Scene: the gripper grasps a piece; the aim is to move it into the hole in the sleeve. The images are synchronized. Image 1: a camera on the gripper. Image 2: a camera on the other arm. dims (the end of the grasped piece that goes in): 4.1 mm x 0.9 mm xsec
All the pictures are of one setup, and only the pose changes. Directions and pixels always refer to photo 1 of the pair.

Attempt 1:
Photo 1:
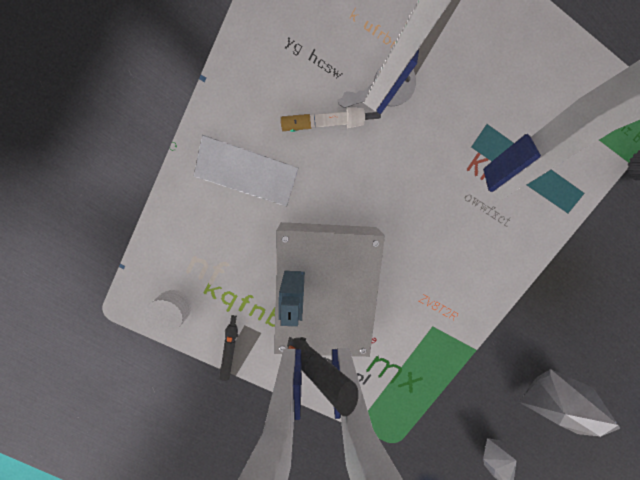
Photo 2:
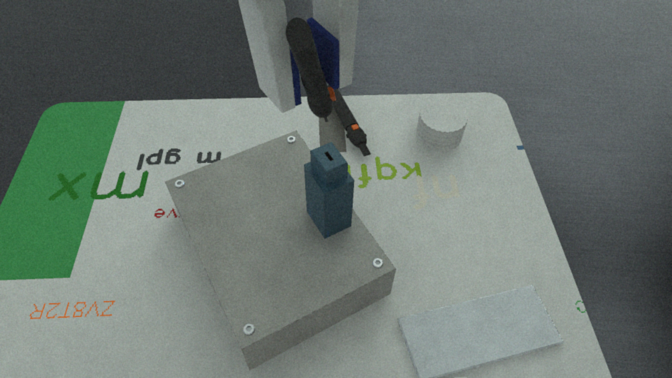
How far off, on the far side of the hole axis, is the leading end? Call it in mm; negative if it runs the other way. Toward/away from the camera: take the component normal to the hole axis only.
+0.1
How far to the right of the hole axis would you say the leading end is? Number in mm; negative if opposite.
+1.3
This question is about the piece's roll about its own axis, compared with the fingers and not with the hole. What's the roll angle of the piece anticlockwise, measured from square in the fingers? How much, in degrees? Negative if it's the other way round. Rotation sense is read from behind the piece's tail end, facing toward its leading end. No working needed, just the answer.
-15
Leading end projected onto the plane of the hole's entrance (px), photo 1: (292, 316)
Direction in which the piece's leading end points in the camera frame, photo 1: [-0.36, 0.10, 0.93]

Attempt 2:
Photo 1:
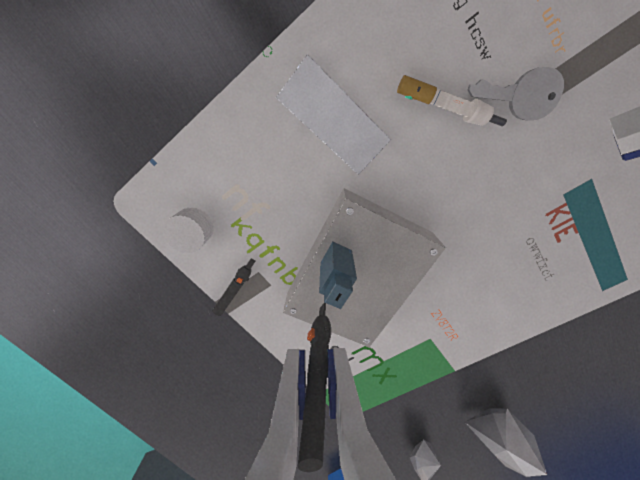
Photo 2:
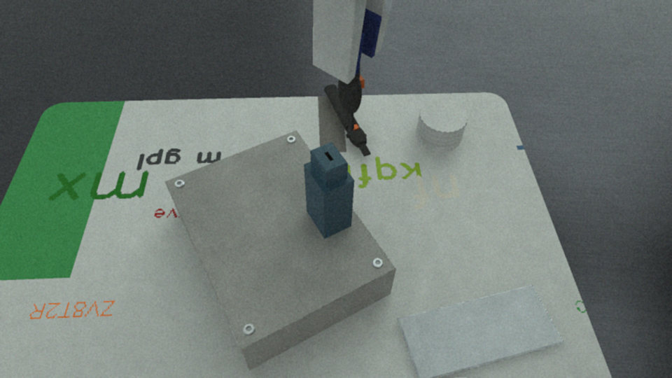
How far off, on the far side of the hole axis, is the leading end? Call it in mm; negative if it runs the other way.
-4.5
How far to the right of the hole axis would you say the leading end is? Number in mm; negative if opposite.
-7.1
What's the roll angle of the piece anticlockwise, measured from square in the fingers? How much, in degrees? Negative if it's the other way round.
-31
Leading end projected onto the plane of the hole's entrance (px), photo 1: (323, 289)
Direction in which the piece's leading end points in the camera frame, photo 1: [0.06, -0.49, 0.87]

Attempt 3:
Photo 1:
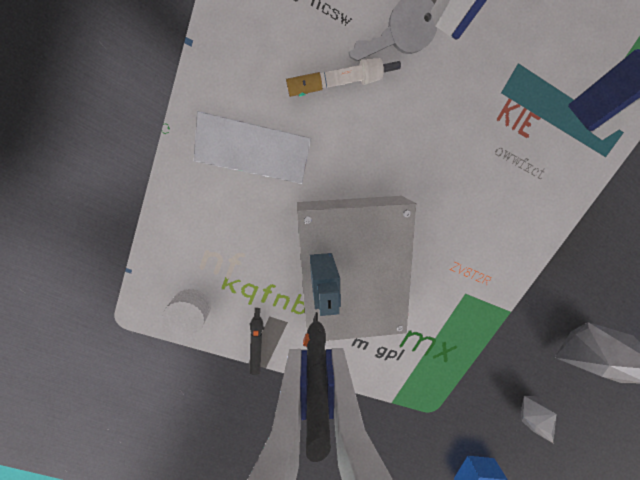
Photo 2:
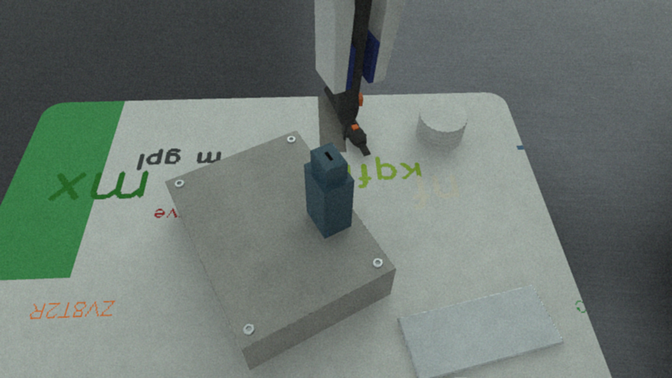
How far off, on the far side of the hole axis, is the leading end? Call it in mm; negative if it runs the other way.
+0.7
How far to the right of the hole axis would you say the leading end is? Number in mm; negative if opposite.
-7.1
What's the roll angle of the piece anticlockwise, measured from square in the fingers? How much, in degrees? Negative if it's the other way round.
-19
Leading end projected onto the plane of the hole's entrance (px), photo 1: (314, 308)
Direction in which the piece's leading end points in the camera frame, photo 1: [-0.03, -0.31, 0.95]
